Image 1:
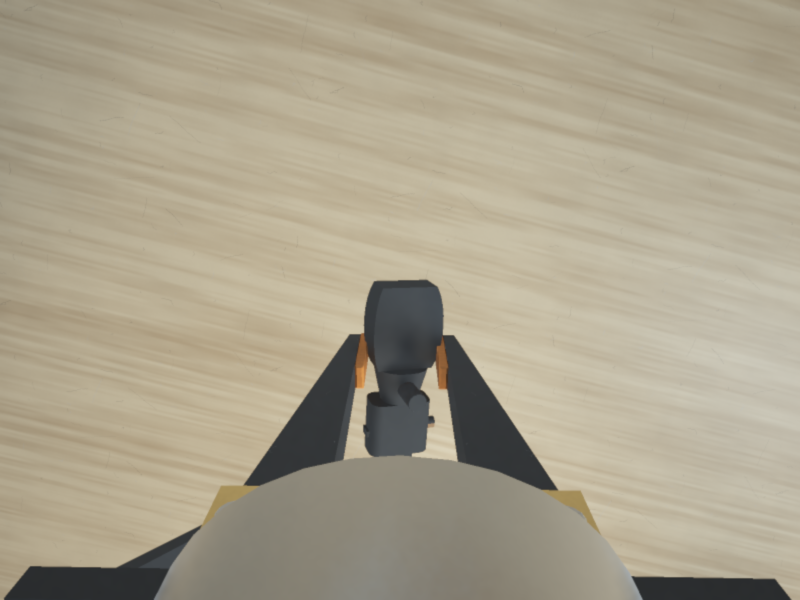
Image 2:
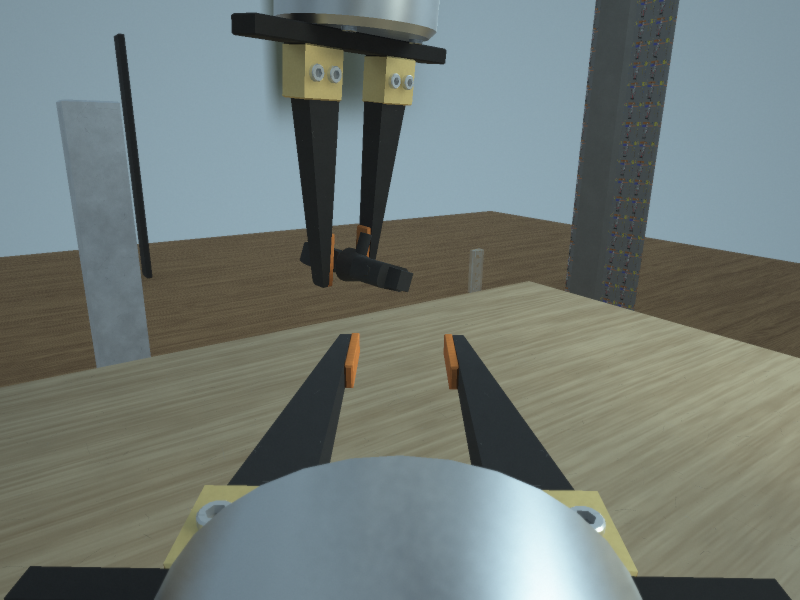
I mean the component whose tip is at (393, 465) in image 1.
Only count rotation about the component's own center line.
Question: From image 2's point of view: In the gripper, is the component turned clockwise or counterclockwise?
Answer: Clockwise

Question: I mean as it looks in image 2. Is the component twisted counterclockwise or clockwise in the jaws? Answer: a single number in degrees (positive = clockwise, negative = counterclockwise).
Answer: 19.3
